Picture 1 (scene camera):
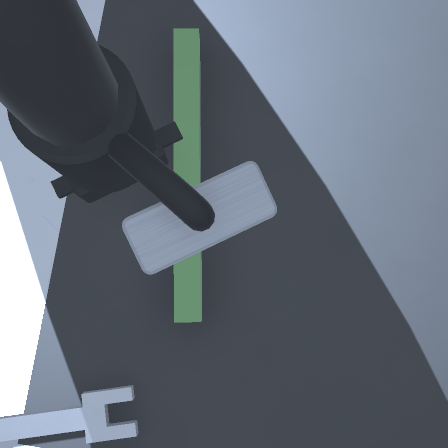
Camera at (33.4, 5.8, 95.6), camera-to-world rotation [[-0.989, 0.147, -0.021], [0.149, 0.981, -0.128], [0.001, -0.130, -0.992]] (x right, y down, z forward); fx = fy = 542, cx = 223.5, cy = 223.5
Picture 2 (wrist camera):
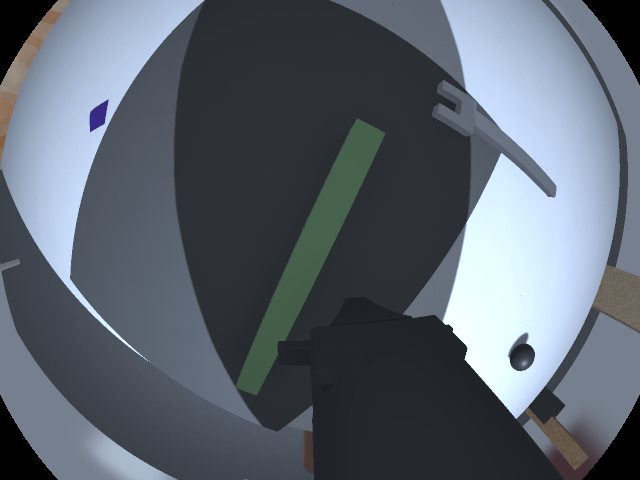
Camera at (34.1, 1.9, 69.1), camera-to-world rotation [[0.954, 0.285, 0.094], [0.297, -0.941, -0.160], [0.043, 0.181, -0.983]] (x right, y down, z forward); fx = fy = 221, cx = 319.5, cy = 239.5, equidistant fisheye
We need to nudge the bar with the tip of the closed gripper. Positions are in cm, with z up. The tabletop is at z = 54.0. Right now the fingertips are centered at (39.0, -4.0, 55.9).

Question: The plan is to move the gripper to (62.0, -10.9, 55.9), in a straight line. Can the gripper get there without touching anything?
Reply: Yes.

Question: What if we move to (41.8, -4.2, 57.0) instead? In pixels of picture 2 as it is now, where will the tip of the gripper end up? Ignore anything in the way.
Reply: (394, 325)

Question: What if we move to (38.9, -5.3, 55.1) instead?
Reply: (345, 316)
